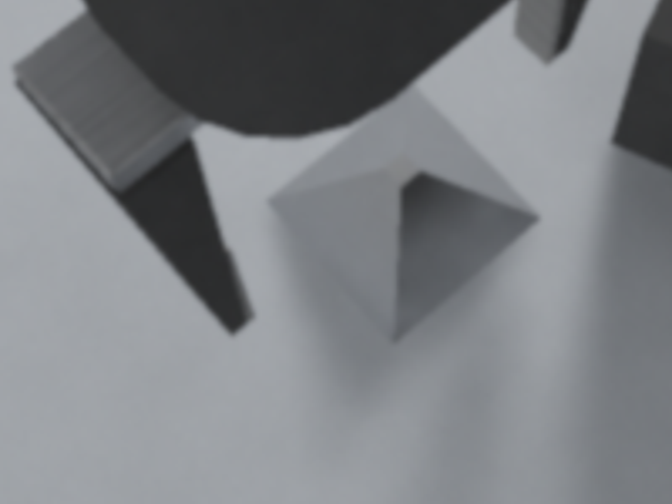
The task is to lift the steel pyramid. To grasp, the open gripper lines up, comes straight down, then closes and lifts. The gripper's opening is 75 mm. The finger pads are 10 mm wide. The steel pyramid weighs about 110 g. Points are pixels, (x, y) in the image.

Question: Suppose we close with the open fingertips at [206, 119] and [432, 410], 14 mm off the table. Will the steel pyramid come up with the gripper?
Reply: No
